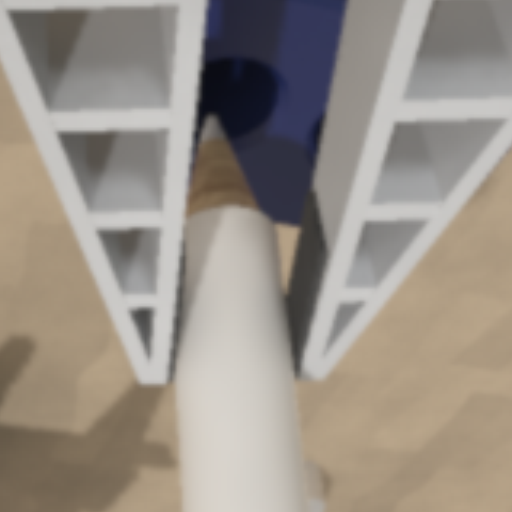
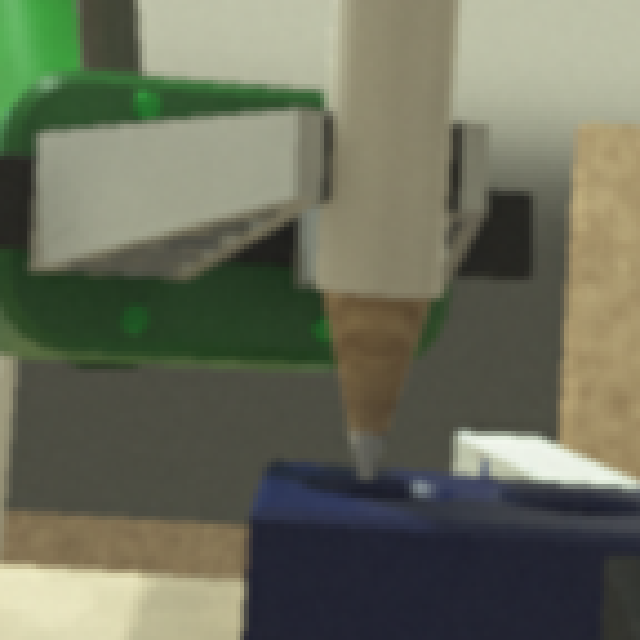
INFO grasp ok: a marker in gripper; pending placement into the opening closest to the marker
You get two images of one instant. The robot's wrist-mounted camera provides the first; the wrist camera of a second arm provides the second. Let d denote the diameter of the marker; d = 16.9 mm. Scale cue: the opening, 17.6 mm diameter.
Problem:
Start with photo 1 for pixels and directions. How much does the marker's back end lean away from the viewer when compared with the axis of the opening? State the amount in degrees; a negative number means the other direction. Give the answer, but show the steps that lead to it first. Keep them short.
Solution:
Leading end at [211, 120]
50 mm back along its center line: [234, 387]
If it were straight, that would be at [238, 381]
The difference has a component of 5.3 px away from the viewer
At about 3.73 px/mm, that's 5.3 / 3.73 = 1.4 mm
Its back end leans asin(1.4 / 50) = 2° that way, so its leading end points toward the viewer
Final answer: 2

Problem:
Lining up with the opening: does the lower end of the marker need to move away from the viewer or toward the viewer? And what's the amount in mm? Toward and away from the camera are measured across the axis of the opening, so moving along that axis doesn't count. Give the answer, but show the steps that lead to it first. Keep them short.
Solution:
Photo 1: leading end at [211, 120], opening at [225, 108]
Photo 2: leading end at [365, 478], opening at [378, 488]
Let g be the gap along the axis, d the offset away from photo 1's camera, and s the offset to the right in photo 1
s ≈ -2.4 mm
In photo 1 it looks 1.4 mm out along the axis: 0.7 g + 0.71 d + 0.01 s = 1.4
In photo 2 it looks 1.2 mm out along the axis: 0.99 g - 0.12 d + 0.06 s = 1.2
Solving: g = 1.4 mm, d = 0.6 mm
Final answer: toward, 0.6 mm

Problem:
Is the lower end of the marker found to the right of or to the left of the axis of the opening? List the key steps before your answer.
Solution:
Leading end at [211, 120], opening at [225, 108]
Gap along the axis ≈ 1.4 mm
Pushed straight in, it lands at [210, 113]
Its miss has a component of 14.8 px to the left
Scale that way ≈ 6.28 px/mm
Offset = 14.8 / 6.28 = 2.4 mm
Final answer: left

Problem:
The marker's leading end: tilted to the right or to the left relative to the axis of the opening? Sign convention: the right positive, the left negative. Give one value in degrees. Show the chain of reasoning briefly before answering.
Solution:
Leading end at [211, 120]
50 mm back along its center line: [234, 387]
If it were straight, that would be at [238, 381]
The difference has a component of 4.8 px to the left
At about 7.11 px/mm, that's 4.8 / 7.11 = 0.7 mm
Its back end leans asin(0.7 / 50) = 1° that way, so its leading end points to the right
Final answer: 1
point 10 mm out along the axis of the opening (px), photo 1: [230, 155]
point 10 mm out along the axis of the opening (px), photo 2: [383, 412]
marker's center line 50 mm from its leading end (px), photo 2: [390, 100]
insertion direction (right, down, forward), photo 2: [-0.07, 0.99, -0.09]
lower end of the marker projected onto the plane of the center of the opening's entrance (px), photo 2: [364, 489]
